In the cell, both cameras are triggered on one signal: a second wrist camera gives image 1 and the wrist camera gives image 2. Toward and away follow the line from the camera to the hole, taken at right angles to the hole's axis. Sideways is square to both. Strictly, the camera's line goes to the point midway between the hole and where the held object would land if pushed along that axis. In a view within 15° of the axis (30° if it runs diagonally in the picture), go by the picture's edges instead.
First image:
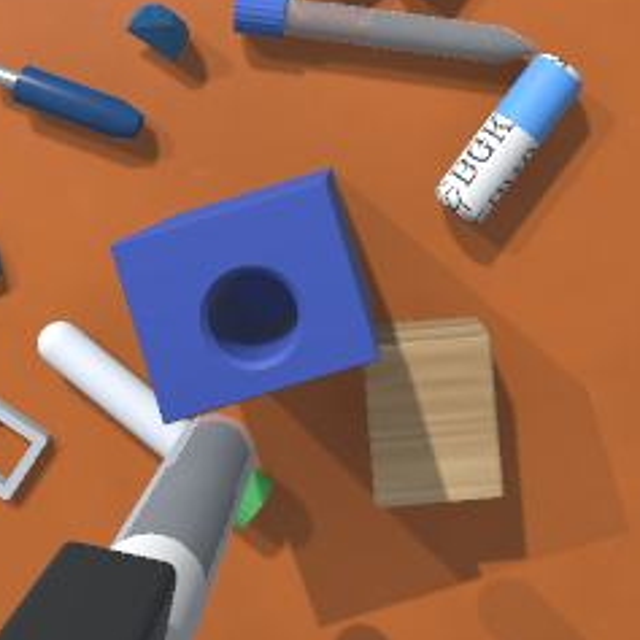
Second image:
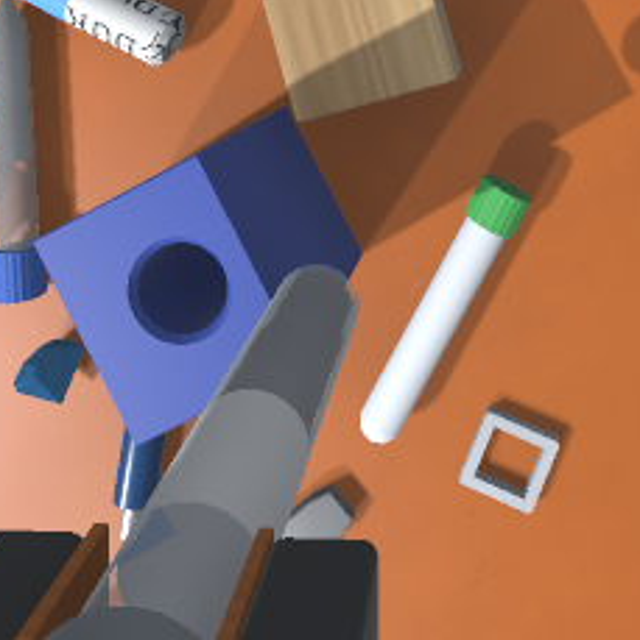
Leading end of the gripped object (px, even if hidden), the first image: (216, 452)
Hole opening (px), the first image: (252, 318)
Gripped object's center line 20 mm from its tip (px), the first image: (196, 494)
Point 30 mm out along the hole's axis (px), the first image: (233, 354)
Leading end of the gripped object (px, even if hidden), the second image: (318, 304)
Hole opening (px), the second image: (179, 290)
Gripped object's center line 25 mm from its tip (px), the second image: (291, 360)
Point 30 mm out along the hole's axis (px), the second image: (115, 350)
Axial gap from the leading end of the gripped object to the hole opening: 0.5 mm
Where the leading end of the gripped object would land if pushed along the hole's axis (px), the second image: (318, 303)
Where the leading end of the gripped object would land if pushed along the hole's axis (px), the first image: (217, 451)
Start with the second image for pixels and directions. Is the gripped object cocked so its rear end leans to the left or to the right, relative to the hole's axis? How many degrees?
2° right
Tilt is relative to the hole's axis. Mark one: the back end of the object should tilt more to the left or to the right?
left
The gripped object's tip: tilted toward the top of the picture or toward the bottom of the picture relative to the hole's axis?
Up
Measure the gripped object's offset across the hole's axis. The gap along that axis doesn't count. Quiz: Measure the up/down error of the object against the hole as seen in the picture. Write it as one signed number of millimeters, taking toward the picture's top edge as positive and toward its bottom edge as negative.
-1.9 mm
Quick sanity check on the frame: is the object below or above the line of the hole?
Below
